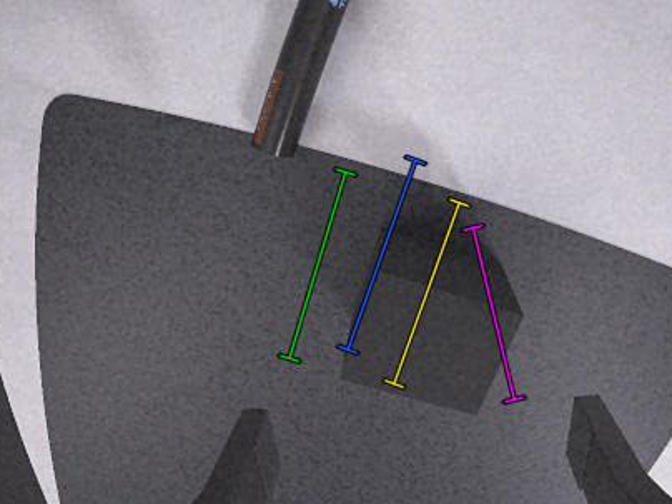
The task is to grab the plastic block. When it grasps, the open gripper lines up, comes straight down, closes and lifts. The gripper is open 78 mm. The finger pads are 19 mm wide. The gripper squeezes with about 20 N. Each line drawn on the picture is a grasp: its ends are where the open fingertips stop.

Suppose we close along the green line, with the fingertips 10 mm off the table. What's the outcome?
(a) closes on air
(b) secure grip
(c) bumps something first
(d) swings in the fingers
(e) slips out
a
